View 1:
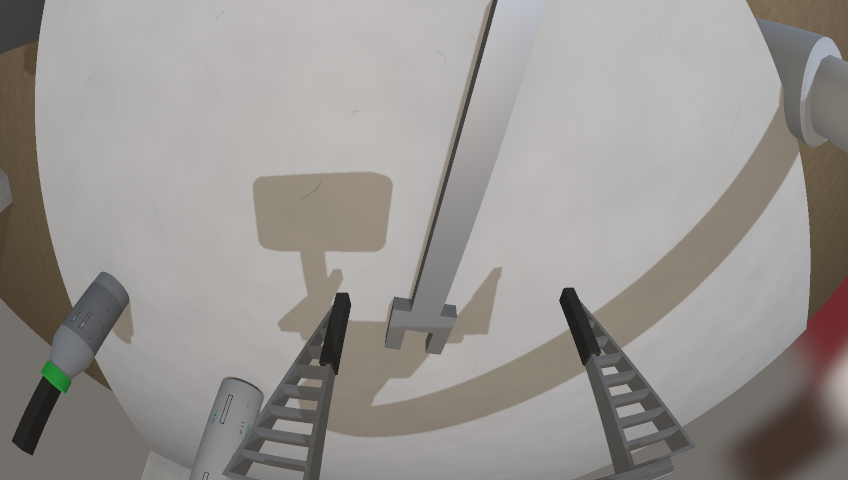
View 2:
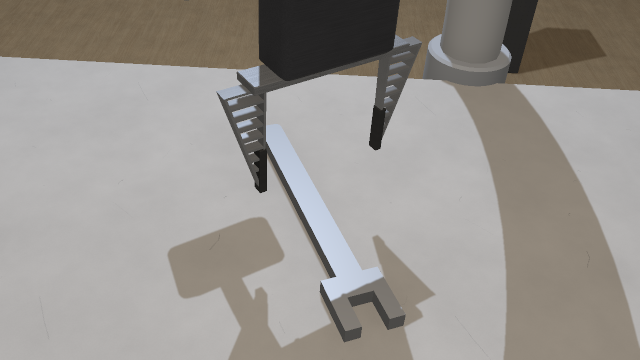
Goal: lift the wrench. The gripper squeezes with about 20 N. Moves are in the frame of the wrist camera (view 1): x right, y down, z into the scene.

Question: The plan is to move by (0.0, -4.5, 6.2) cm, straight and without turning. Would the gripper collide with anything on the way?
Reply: Yes.

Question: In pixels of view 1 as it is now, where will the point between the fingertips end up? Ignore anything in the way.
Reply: (447, 206)

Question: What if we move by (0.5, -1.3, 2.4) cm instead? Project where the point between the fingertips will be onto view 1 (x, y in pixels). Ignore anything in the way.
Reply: (464, 263)

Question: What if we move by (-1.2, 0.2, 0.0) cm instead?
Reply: (430, 303)

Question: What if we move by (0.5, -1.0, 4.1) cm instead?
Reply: (460, 266)

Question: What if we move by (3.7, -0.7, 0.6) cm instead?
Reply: (536, 279)

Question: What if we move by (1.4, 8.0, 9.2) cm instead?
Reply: (462, 380)

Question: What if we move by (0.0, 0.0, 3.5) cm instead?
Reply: (451, 287)

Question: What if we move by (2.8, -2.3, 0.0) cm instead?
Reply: (522, 243)

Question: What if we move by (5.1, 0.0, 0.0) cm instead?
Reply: (570, 294)
